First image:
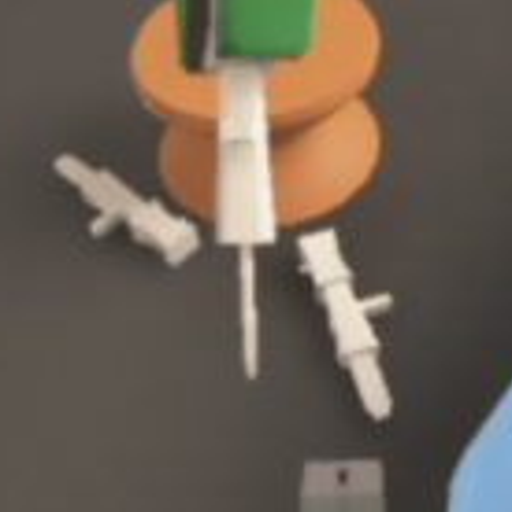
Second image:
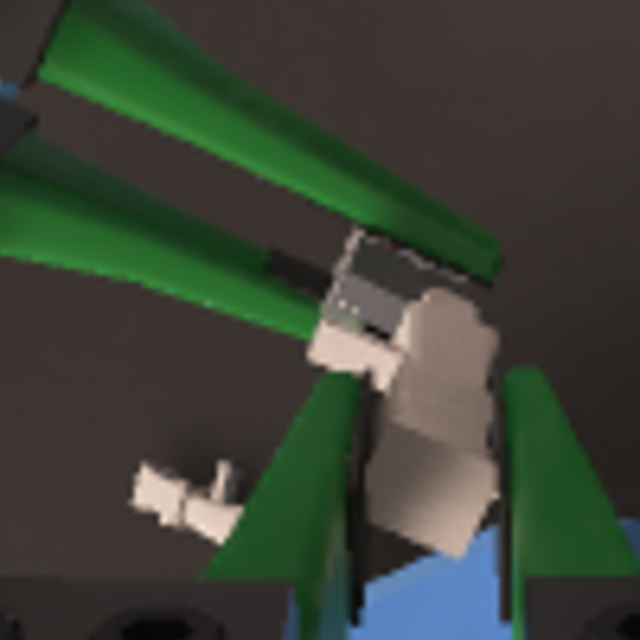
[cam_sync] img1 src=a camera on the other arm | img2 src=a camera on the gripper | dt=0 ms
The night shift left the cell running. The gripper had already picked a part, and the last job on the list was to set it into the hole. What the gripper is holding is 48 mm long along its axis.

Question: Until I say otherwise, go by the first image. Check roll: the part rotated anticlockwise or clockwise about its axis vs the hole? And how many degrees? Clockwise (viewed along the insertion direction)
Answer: Hard to tell from this view: probably between 11° clockwise and 19° anticlockwise. A closer look or another angle would help.

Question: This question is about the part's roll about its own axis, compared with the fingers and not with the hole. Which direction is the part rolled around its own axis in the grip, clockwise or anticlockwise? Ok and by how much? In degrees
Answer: Unclear from this view: probably between 33° clockwise and 3° clockwise. A closer look or another angle would help.

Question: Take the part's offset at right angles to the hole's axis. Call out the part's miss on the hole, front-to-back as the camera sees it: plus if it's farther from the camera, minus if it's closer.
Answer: +3.4 mm

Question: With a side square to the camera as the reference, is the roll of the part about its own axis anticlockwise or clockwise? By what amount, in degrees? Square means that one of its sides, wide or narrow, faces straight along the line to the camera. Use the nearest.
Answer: Unclear from this view: probably between 9° clockwise and 30° anticlockwise. I'd look again from closer, or from another side.
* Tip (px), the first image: (251, 377)
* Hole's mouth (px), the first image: (342, 477)
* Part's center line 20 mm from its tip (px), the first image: (244, 199)
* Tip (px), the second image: (451, 295)
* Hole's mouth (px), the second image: (385, 337)
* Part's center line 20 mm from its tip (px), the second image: (442, 361)
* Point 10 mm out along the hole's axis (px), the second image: (378, 368)
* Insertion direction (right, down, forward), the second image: [0.03, -0.25, 0.97]
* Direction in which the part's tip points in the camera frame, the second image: [0.04, -0.25, 0.97]
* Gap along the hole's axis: 11.1 mm
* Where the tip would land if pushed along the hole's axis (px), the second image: (455, 264)
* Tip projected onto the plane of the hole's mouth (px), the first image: (255, 471)

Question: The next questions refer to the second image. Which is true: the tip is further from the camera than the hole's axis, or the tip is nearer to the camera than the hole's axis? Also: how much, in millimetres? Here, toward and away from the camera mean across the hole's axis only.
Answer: Nearer, 8.7 mm

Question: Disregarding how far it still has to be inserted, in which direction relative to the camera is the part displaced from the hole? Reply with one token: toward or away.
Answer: toward
